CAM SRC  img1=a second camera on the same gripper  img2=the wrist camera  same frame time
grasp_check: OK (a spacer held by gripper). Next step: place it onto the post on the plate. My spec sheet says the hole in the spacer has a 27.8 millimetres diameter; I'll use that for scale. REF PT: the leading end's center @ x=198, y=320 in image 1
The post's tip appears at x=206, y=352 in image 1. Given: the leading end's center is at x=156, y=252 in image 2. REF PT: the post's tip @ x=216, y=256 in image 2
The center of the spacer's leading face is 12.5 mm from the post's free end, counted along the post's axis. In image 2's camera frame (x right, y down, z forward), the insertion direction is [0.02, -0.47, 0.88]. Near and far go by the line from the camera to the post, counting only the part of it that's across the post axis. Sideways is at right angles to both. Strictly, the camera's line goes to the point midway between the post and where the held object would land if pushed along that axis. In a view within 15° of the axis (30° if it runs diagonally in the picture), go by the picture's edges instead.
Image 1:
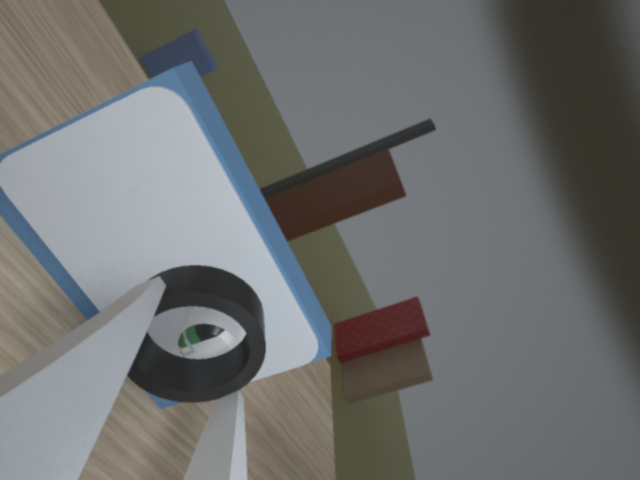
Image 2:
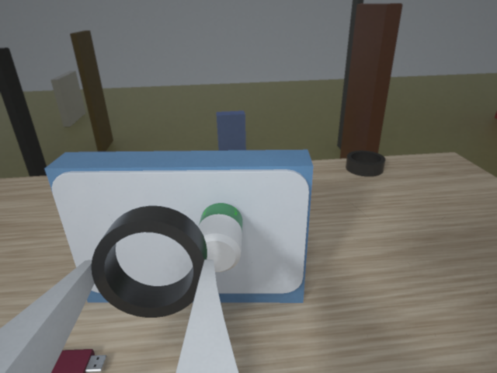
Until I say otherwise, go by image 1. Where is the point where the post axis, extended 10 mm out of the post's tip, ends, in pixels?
x=198, y=374
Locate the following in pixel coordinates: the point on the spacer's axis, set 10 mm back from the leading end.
x=194, y=345
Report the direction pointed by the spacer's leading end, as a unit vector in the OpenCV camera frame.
[-0.14, -0.48, 0.87]
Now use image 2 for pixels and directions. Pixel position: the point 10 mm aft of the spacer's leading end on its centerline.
x=150, y=267
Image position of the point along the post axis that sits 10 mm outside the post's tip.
x=213, y=273
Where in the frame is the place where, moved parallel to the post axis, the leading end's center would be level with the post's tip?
x=164, y=231
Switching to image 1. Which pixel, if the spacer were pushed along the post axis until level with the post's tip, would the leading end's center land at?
x=209, y=294
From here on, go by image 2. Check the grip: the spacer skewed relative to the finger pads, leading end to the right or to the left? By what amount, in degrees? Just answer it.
left, 5°
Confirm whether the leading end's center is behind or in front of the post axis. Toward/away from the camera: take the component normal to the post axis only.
in front
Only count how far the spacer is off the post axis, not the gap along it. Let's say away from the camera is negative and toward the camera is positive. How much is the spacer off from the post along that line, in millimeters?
+6 mm
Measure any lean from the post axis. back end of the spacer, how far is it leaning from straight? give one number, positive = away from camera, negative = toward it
-10°
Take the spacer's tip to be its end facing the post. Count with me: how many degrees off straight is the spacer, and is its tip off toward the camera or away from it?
10 degrees, away from the camera.
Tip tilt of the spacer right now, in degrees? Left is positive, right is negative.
+2°
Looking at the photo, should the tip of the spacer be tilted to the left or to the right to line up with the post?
To the right.
